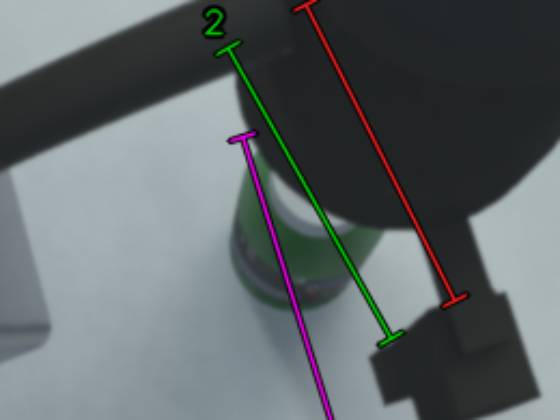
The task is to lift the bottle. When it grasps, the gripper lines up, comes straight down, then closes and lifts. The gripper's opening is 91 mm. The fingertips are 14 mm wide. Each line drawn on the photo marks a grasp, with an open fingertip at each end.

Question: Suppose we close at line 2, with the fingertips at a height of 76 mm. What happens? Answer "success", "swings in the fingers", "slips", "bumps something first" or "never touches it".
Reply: success
